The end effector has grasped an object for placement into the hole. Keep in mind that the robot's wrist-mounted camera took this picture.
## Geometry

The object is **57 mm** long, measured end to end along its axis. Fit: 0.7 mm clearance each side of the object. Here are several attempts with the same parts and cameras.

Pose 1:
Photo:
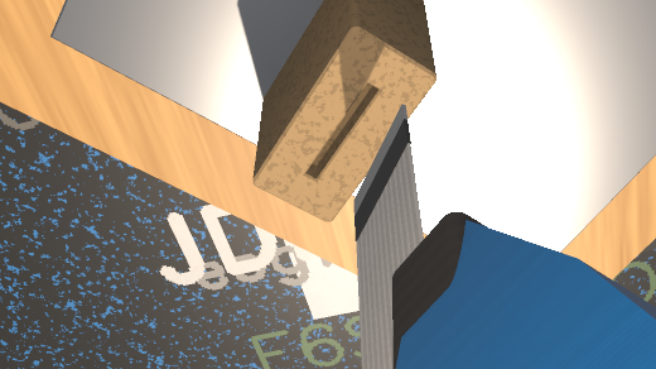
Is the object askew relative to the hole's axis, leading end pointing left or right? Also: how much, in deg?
1° left
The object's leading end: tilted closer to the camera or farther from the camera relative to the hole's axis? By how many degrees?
1° farther
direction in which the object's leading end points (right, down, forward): [-0.05, -0.67, 0.74]

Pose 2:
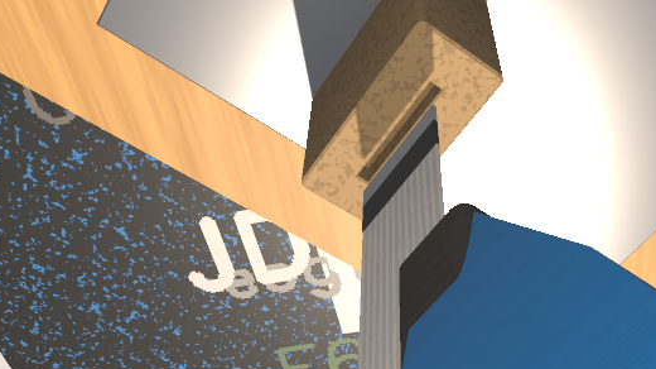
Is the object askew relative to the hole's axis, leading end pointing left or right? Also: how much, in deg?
0°
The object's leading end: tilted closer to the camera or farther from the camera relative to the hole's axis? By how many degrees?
0°
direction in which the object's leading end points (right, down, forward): [0.00, -0.67, 0.74]

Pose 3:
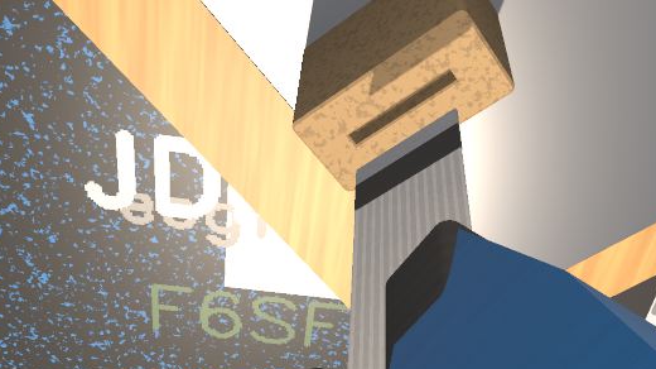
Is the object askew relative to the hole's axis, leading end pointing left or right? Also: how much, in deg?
0°
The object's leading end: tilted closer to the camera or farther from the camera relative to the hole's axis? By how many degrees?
0°
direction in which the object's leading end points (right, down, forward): [0.00, -0.67, 0.74]
